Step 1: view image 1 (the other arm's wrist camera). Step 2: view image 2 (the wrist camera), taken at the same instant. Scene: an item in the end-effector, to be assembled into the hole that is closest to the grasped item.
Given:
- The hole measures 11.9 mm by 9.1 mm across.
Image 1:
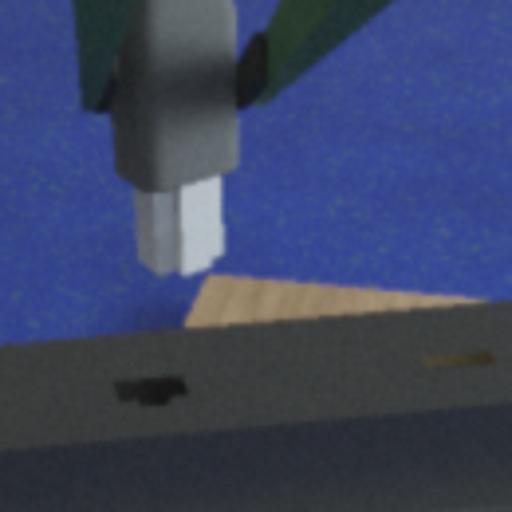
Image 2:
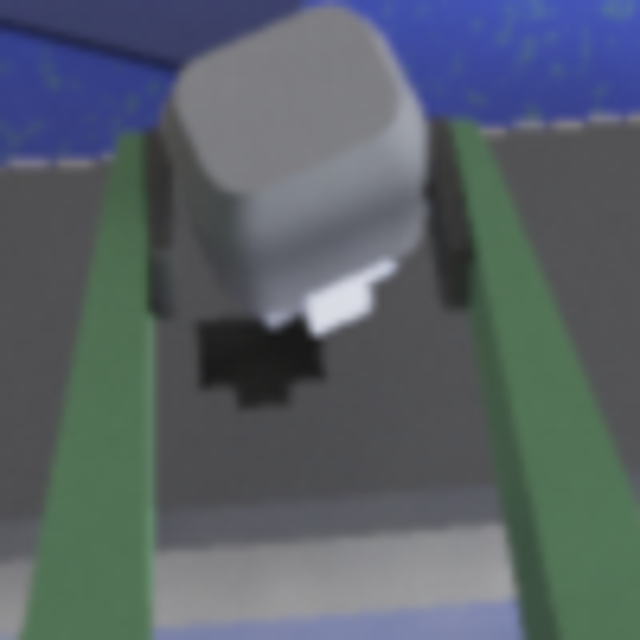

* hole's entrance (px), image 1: (150, 388)
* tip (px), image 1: (180, 258)
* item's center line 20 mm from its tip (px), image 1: (174, 138)
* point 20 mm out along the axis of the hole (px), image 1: (150, 279)
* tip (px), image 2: (314, 265)
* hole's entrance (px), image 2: (259, 350)
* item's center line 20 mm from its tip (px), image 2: (303, 199)
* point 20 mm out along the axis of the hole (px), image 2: (257, 288)
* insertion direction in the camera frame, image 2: [0.04, 0.45, 0.89]
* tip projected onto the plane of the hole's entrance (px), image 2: (311, 337)
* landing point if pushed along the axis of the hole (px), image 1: (179, 383)

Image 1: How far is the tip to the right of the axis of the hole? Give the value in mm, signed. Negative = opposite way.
4.8

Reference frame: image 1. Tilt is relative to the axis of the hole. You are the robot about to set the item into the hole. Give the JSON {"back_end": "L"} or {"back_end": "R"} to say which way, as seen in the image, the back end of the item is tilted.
{"back_end": "L"}

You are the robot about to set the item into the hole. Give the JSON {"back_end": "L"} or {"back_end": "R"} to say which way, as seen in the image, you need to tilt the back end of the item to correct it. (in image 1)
{"back_end": "R"}

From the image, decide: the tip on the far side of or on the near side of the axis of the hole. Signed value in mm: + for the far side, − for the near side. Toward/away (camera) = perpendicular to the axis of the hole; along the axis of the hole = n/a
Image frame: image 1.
1.7

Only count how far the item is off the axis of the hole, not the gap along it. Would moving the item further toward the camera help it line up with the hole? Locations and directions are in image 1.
Yes

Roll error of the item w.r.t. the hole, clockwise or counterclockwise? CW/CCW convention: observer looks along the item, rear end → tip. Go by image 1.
counterclockwise

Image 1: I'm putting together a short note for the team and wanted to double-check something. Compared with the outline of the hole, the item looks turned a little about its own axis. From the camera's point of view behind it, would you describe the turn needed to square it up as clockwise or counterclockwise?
Clockwise

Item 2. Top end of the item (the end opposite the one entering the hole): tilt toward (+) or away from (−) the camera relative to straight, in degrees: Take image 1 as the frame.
2.7°
